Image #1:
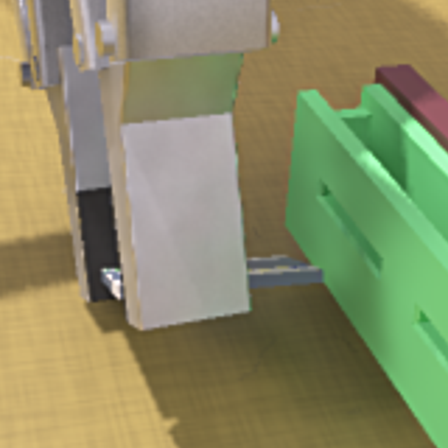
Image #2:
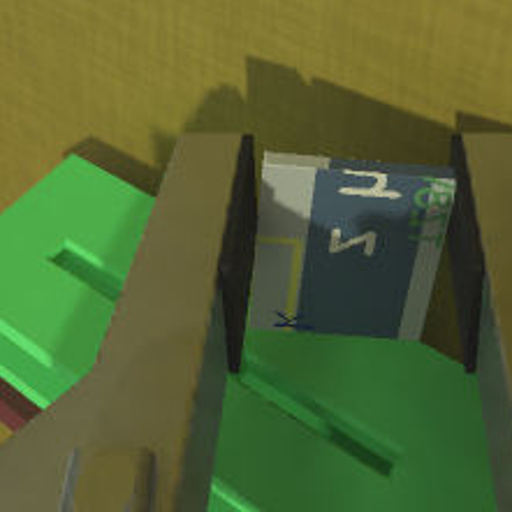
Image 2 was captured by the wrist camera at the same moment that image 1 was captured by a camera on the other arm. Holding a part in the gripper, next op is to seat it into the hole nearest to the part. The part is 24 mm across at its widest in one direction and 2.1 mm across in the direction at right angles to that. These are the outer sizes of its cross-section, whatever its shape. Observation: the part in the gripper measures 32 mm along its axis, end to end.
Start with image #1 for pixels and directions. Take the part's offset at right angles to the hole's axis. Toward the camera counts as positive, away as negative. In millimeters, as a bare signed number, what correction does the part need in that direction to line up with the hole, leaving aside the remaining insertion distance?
4
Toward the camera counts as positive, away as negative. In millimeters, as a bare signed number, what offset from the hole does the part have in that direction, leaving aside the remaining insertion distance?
-4
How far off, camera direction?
4 mm too far from the camera.
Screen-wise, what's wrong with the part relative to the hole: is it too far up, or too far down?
It's too far down on the screen.
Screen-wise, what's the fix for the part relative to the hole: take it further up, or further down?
Take it further up on the screen.
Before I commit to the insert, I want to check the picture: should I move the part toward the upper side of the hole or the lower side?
Move it toward the upper side in the picture.
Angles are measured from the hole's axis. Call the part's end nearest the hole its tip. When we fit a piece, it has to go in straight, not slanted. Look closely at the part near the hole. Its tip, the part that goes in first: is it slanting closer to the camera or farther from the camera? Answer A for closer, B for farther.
A
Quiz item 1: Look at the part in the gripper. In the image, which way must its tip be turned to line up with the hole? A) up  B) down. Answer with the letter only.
A
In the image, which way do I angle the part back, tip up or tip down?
Tip up
